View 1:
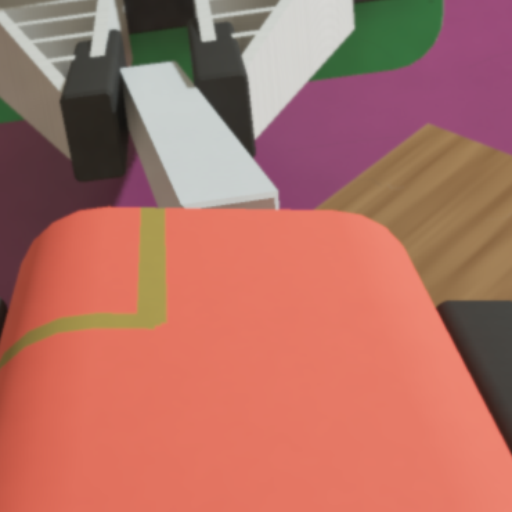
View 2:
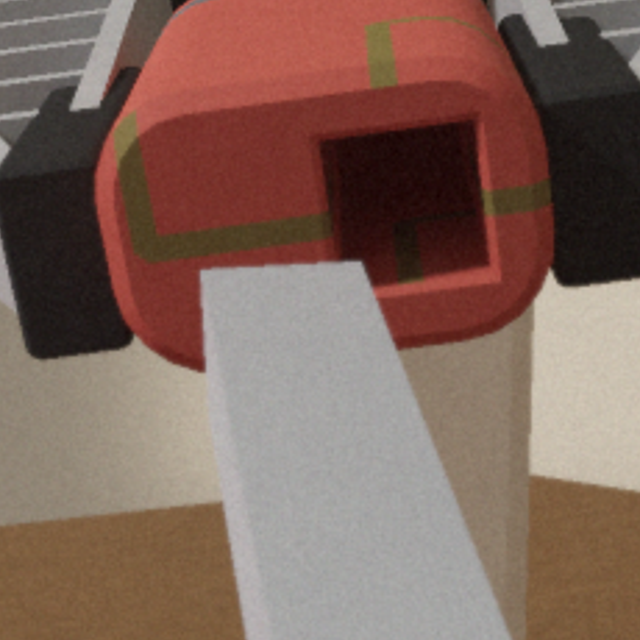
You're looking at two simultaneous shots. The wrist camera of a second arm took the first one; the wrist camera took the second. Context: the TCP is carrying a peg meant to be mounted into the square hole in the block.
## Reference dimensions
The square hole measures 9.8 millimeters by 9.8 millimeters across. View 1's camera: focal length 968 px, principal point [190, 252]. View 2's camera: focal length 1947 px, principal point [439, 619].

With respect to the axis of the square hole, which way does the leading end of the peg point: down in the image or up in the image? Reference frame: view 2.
up

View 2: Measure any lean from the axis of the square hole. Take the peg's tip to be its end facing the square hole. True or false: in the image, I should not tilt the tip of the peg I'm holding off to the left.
True

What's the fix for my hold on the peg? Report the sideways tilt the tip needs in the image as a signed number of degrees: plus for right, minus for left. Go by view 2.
7.2°

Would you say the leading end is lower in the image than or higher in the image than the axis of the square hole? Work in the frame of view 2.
lower

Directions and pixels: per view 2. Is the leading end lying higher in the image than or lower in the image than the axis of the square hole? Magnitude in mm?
3 mm lower

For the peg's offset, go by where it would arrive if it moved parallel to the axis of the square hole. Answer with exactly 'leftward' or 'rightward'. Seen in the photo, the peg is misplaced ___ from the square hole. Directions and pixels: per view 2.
leftward

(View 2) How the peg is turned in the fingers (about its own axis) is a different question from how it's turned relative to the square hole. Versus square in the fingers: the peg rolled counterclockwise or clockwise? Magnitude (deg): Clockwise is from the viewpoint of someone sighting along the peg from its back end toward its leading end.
1.8° counterclockwise

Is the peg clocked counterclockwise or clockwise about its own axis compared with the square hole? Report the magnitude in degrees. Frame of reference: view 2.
7.1° clockwise

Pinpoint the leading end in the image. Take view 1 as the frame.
[234, 245]

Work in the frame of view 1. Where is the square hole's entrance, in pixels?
[146, 311]

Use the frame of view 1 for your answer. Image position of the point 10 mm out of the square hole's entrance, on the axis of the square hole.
[147, 251]

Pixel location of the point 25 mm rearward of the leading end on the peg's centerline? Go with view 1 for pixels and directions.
[193, 170]

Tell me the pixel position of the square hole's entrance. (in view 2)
[406, 209]

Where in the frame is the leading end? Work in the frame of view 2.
[282, 337]

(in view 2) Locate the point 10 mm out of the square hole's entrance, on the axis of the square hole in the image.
[412, 250]

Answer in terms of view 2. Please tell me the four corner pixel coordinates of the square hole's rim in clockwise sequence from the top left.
[317, 142], [474, 121], [492, 274], [341, 295]

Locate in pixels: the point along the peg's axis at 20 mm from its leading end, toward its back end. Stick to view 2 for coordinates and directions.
[326, 497]

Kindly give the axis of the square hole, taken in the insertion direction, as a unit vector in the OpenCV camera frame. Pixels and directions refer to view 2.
[-0.05, -0.43, 0.90]

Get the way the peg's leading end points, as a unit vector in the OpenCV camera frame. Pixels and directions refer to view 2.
[-0.17, -0.50, 0.85]

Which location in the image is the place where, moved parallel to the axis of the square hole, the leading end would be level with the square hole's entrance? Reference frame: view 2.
[289, 261]

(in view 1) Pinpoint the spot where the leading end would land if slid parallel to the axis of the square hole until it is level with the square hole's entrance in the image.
[250, 338]

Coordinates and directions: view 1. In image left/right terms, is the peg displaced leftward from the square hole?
No

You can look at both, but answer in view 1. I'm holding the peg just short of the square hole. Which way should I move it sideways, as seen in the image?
Left.
